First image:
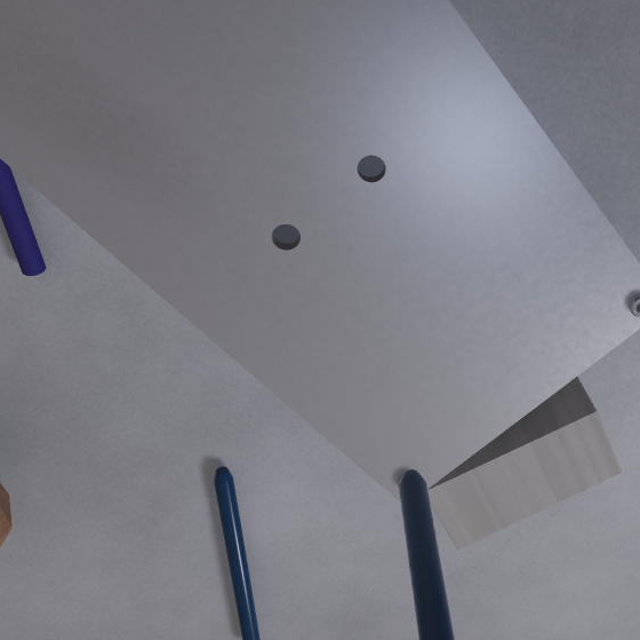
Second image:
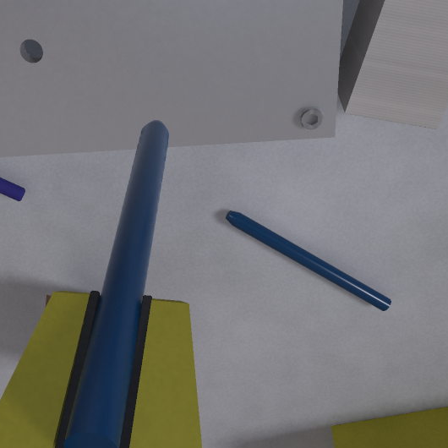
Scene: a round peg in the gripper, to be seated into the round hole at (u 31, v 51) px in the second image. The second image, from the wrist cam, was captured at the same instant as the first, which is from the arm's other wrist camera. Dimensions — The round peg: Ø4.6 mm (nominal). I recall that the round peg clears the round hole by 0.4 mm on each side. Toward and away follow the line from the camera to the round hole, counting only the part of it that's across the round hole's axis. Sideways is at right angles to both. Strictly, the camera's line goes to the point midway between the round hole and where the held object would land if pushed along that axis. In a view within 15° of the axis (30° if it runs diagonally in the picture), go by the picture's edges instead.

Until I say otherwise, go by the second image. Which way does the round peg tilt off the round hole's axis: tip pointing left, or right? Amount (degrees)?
left, 2°
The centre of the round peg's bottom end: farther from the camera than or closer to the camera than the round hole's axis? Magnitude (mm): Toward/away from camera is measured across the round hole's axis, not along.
closer, 19.6 mm
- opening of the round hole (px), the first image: (286, 237)
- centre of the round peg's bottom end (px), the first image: (411, 476)
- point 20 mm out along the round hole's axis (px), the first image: (283, 278)
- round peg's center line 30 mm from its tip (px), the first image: (433, 615)
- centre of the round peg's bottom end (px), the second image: (156, 128)
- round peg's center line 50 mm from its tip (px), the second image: (111, 351)
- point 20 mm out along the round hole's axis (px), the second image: (4, 82)
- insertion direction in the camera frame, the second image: [0.13, -0.58, 0.80]
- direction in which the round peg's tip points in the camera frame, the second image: [0.11, -0.60, 0.79]
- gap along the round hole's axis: 43.3 mm
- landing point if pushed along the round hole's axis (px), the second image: (177, 46)
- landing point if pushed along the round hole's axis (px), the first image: (389, 352)
